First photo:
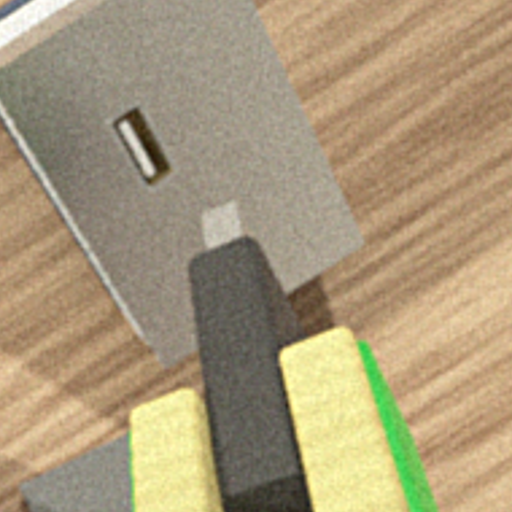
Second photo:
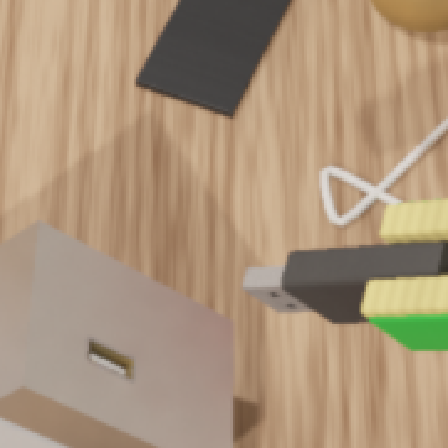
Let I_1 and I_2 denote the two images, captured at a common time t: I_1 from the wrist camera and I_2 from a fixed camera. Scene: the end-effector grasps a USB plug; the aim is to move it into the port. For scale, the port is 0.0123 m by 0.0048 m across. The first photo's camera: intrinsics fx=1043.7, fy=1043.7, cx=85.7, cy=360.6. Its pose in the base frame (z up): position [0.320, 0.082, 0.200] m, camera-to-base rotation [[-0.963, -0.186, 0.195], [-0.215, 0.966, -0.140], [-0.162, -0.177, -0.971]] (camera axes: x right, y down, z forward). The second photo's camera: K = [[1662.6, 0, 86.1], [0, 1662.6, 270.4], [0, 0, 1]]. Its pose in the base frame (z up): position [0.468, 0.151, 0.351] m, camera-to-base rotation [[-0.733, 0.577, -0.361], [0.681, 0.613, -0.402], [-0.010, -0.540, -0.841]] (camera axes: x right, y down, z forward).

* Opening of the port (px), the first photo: (143, 147)
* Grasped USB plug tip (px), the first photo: (238, 244)
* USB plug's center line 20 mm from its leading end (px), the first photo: (259, 350)
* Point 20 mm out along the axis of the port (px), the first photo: (180, 179)
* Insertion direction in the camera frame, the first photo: [-0.21, -0.41, 0.89]
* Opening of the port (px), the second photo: (110, 359)
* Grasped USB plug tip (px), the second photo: (262, 290)
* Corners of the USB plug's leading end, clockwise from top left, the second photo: (246, 267), (283, 292), (278, 313), (240, 288)
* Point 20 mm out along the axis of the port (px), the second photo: (175, 325)
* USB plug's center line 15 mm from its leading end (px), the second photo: (324, 287)
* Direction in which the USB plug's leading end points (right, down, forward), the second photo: [-0.69, 0.05, 0.72]
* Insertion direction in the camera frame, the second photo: [-0.64, 0.38, 0.67]
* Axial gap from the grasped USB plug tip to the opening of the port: 42 mm
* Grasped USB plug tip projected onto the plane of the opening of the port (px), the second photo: (118, 365)
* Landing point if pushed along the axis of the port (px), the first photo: (145, 160)
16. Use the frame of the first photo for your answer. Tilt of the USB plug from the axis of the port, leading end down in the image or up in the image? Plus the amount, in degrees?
15° up
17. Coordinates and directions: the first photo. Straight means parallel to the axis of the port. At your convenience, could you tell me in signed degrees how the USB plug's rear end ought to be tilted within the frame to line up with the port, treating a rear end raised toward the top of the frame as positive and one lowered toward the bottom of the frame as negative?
+15°
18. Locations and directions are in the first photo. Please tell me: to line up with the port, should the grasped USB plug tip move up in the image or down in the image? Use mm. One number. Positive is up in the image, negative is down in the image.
2
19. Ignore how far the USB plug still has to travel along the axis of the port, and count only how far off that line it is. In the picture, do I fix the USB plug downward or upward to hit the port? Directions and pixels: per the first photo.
Fix it upward in the picture.
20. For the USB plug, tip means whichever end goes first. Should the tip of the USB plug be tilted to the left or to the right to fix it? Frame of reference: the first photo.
The tip should be tilted to the left.
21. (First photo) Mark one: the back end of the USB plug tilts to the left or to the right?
left
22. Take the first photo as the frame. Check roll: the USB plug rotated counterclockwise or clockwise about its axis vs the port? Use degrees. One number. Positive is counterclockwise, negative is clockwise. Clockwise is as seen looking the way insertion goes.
0
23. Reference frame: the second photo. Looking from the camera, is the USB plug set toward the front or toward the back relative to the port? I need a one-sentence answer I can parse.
It is set toward the back.
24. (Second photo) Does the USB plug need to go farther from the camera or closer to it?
Closer to the camera, by 1 mm.
